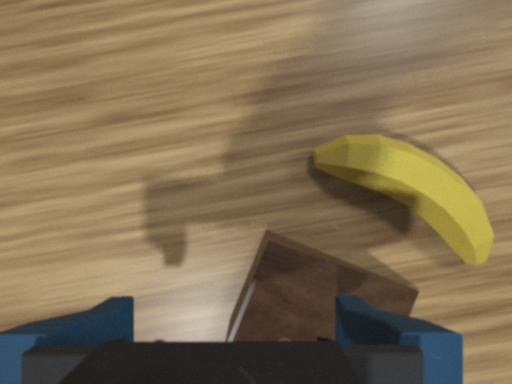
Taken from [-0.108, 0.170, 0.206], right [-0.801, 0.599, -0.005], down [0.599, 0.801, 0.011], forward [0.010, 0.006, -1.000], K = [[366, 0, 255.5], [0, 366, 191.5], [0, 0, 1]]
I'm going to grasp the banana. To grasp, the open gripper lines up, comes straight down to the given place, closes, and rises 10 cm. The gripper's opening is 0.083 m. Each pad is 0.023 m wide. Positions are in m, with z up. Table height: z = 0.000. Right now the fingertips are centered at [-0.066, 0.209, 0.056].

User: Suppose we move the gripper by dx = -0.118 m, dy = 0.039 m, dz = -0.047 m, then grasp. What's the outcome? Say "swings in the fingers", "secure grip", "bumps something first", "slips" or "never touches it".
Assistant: secure grip

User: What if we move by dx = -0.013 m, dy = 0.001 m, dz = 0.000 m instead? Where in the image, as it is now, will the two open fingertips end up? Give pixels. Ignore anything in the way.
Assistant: [161, 307] and [362, 306]

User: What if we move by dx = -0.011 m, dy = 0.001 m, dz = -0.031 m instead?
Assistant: [173, 289] and [340, 288]

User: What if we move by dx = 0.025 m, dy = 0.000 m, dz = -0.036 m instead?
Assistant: [119, 326] and [281, 325]

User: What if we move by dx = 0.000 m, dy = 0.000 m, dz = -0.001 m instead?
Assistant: [135, 322] and [334, 322]

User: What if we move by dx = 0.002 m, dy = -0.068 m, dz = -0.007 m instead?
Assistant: [41, 193] and [233, 192]

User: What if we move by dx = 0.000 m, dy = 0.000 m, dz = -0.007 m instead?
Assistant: [139, 318] and [331, 317]

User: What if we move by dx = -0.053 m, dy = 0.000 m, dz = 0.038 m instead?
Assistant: [229, 267] and [501, 266]
